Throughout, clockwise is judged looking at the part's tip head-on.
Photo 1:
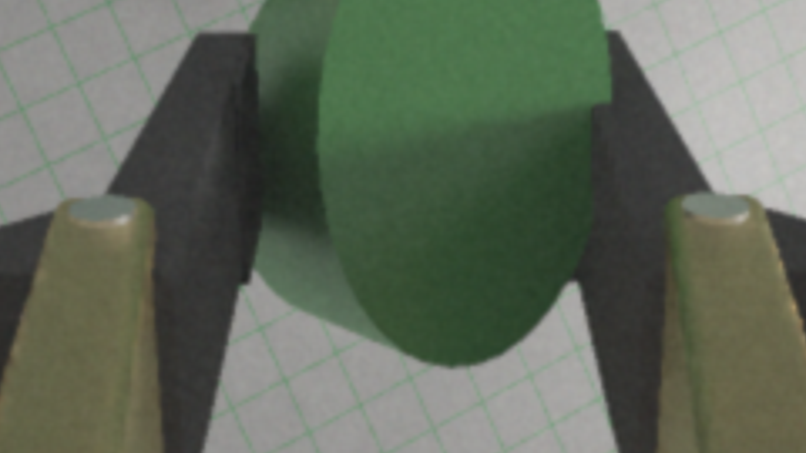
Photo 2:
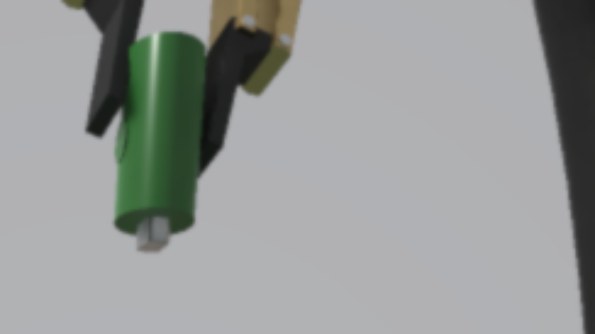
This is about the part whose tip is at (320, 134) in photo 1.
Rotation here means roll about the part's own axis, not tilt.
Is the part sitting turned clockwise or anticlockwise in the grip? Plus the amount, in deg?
Anticlockwise, 4 degrees
